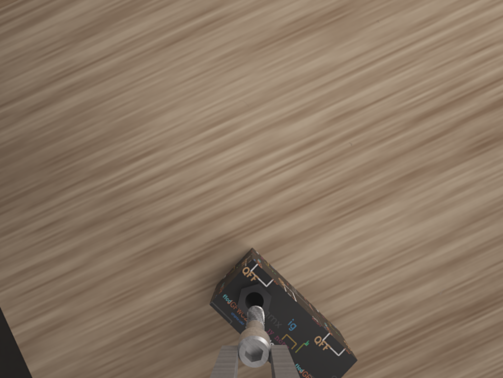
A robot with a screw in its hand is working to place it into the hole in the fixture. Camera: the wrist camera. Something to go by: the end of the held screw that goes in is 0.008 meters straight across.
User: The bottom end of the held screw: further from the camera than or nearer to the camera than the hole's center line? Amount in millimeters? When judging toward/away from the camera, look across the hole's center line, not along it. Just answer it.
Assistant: further, 1.5 mm
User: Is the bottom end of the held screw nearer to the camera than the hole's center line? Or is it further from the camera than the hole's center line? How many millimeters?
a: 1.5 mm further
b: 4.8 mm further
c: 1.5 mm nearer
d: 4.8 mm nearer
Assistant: a
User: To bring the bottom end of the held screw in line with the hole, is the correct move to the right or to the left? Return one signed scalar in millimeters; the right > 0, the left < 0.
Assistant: -0.5
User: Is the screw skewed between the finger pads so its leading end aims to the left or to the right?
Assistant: right
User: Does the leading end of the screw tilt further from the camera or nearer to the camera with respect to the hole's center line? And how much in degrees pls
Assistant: nearer, 4°
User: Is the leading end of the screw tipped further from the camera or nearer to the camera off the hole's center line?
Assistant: nearer
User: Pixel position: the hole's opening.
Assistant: [254, 301]
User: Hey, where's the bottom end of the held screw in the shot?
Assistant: [255, 313]
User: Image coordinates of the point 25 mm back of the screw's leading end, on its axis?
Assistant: [254, 351]
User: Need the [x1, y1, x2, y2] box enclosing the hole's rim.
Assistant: [245, 292, 263, 310]
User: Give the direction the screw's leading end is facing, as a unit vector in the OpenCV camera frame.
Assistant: [0.04, -0.07, 1.00]
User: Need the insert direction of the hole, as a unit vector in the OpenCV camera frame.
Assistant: [0.00, 0.01, 1.00]
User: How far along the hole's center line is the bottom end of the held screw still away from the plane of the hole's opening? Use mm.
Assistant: 9.4 mm
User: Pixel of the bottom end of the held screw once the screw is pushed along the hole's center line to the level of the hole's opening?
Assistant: [255, 304]
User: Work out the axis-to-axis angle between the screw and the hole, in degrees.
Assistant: 5°
